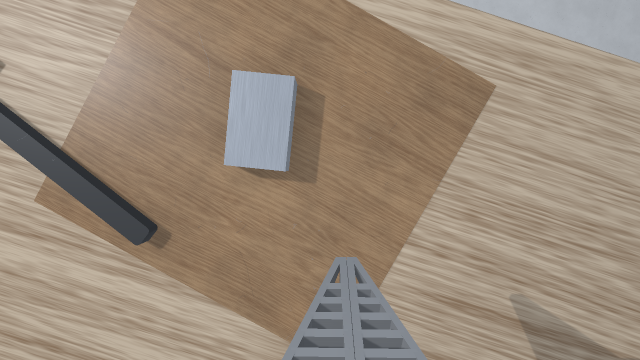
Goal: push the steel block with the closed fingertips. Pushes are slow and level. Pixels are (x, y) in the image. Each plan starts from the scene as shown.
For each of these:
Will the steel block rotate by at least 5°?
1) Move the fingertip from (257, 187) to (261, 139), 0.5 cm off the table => No.
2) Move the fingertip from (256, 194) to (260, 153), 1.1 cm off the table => No.
